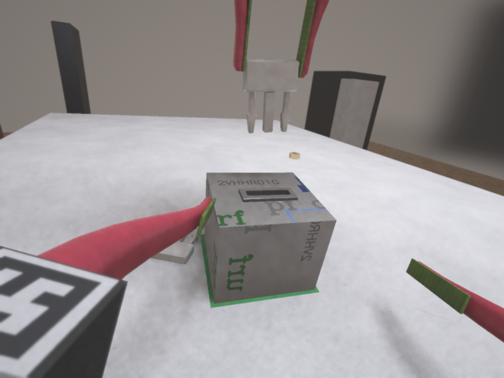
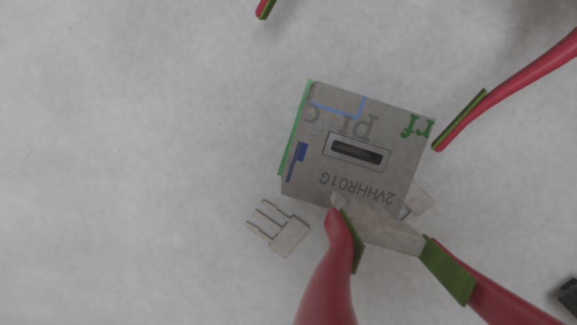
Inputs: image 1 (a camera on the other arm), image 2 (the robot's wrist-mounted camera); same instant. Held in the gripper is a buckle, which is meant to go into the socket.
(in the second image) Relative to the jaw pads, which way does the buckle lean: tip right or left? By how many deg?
Left, 5°
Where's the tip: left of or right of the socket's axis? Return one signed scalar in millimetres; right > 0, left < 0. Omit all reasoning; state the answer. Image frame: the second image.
-5.5
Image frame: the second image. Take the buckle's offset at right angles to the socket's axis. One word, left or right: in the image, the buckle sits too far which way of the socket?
left
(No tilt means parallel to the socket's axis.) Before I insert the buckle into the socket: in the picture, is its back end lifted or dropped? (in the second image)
Dropped
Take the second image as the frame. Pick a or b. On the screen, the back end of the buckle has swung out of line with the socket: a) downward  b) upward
a
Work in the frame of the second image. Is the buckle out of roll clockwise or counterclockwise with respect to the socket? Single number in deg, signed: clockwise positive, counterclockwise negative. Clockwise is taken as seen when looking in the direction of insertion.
1
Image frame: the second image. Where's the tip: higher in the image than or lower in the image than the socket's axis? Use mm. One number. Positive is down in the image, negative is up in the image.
16.3
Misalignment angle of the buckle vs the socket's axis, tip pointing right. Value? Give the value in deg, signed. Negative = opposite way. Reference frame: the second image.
-4
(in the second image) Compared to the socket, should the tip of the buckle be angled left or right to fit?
Right.
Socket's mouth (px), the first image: (268, 192)
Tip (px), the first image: (267, 131)
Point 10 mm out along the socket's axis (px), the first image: (271, 176)
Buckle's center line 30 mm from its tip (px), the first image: (270, 74)
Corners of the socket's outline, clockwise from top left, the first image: (245, 190), (287, 189), (291, 194), (247, 195)
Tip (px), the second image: (356, 202)
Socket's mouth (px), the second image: (356, 152)
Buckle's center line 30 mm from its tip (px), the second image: (379, 230)
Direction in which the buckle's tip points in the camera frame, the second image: [-0.09, -0.21, 0.97]
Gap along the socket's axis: 30.3 mm
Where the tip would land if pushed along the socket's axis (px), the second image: (344, 185)
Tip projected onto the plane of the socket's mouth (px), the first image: (260, 179)
